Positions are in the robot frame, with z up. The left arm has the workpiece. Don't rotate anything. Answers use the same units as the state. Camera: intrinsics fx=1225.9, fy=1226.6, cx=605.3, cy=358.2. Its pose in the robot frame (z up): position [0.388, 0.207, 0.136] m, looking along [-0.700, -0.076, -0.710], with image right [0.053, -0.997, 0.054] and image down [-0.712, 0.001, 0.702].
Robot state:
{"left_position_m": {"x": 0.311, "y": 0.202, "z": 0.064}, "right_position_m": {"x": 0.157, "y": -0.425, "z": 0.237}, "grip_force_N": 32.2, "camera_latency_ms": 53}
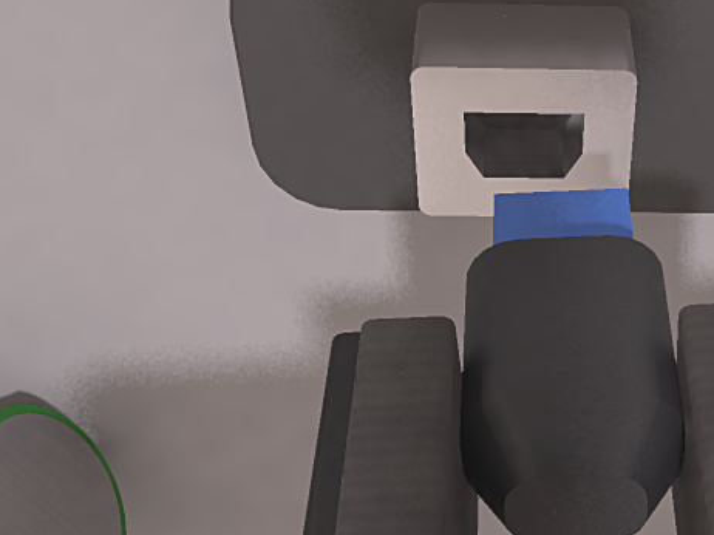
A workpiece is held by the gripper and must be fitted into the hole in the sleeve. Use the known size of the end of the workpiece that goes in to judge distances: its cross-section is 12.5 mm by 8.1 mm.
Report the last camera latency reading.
53 ms
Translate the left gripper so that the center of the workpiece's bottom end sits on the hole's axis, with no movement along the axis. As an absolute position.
{"x": 0.306, "y": 0.205, "z": 0.064}
